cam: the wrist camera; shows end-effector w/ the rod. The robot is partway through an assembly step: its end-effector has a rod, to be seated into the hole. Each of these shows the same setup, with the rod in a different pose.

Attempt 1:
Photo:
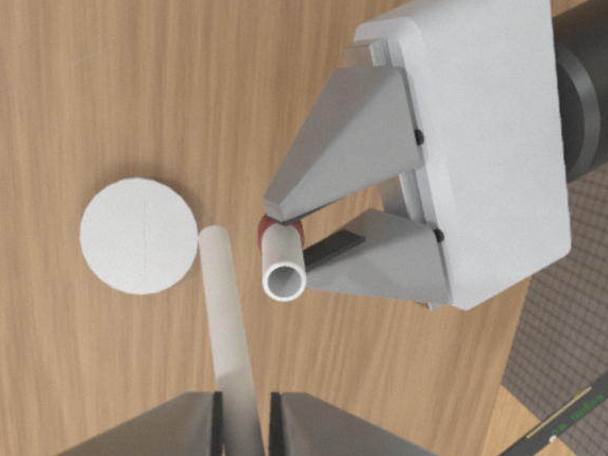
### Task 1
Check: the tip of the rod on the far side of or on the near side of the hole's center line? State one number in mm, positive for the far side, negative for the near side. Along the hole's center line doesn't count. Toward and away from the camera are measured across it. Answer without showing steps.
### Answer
-20.6
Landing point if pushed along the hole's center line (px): [217, 212]

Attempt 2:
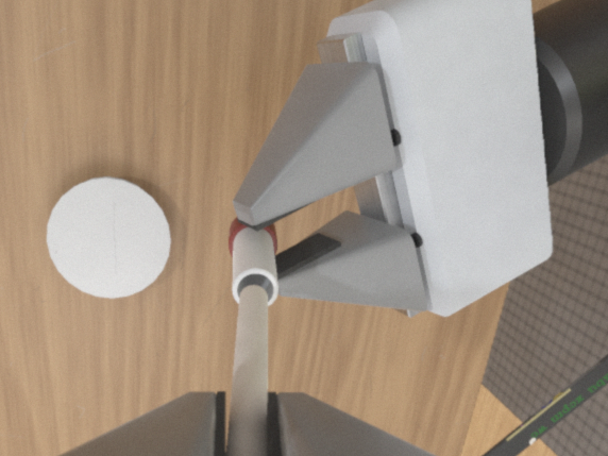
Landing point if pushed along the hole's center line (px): [253, 290]

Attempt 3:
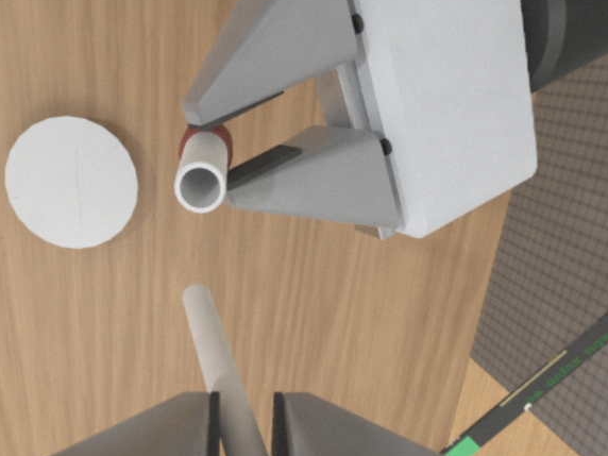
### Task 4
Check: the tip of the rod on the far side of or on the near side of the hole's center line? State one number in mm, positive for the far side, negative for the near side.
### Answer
28.5
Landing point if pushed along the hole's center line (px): [197, 291]

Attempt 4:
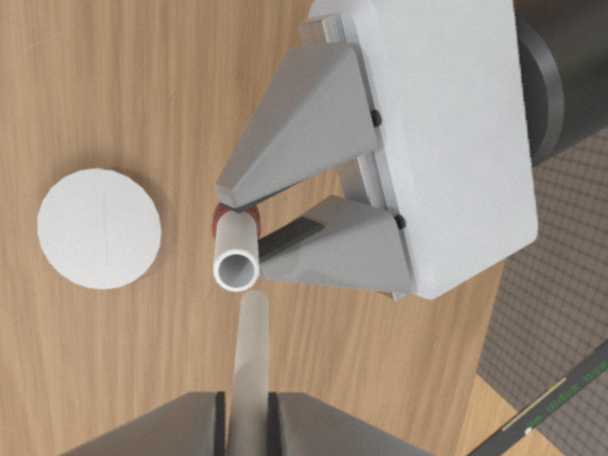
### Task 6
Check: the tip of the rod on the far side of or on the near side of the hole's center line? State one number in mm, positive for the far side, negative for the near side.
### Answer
5.9
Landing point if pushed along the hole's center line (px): [254, 290]
